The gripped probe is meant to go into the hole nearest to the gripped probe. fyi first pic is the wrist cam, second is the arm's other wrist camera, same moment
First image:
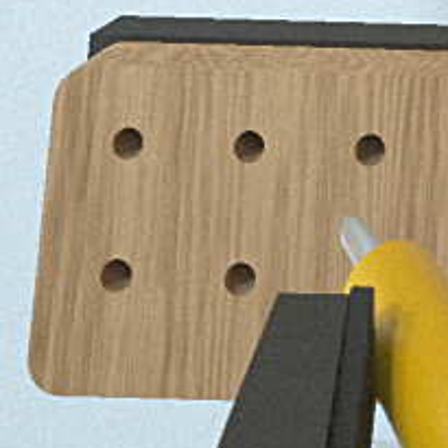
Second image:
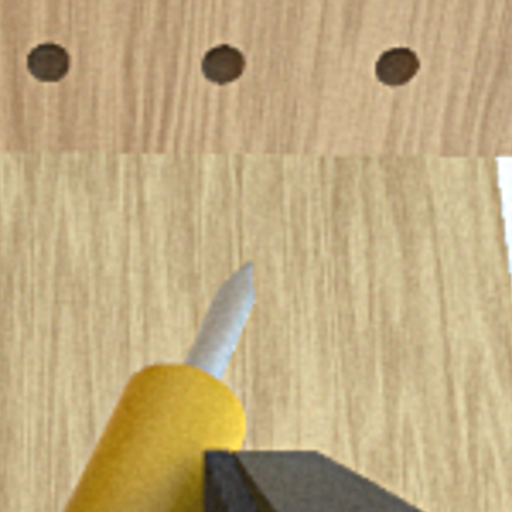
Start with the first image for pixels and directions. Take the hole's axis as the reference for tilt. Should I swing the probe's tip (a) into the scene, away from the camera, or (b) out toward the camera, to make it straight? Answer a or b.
b
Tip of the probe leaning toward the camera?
No
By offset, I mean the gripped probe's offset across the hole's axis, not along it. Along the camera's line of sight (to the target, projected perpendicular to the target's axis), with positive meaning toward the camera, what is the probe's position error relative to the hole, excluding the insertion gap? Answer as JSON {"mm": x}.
{"mm": 3.1}
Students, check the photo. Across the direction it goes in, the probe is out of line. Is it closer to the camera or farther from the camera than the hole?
Closer
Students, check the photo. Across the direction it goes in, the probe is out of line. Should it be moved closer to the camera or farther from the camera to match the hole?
Farther
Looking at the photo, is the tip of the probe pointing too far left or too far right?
It's pointing too far left.
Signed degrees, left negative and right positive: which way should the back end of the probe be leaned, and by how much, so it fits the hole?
-19°
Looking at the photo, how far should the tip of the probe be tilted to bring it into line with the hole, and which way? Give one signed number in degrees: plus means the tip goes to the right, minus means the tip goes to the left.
19°
